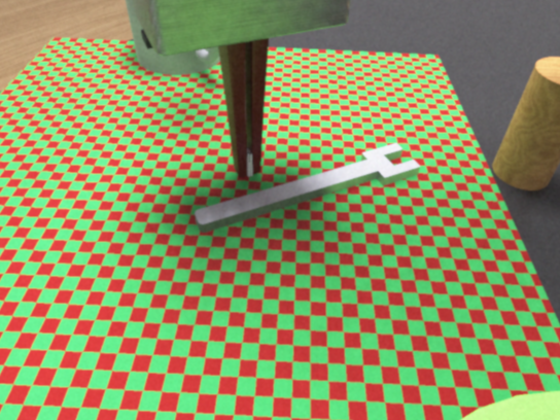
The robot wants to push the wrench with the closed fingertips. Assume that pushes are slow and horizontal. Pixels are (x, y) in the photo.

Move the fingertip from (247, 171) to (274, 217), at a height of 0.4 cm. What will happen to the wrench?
It slides, and turns counterclockwise by about 20° (seen from above).
